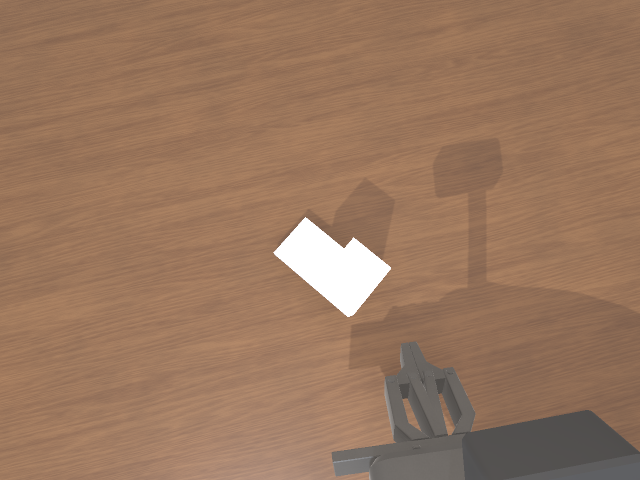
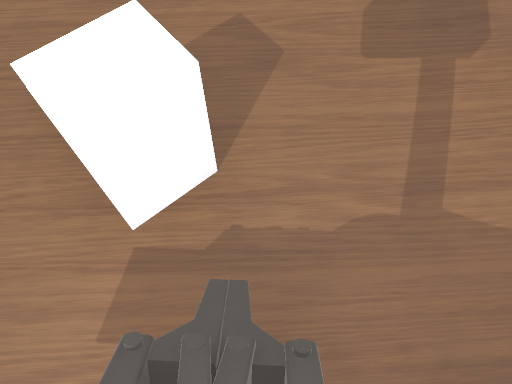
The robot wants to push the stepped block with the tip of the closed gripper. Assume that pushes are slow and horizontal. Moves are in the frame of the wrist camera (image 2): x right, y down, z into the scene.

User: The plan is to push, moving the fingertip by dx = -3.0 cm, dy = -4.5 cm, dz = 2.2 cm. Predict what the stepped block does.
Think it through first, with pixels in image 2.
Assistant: The push goes from (228, 306) to (151, 168).
In image 2, it goes mostly up.
The center of mass is at (125, 122). Projected to the push's height, it's at (131, 134).
The push's line passes through the center of mass.
Pushing up, through the center of mass, slides it with almost no turn.
Answer: It slides along with almost no turn.
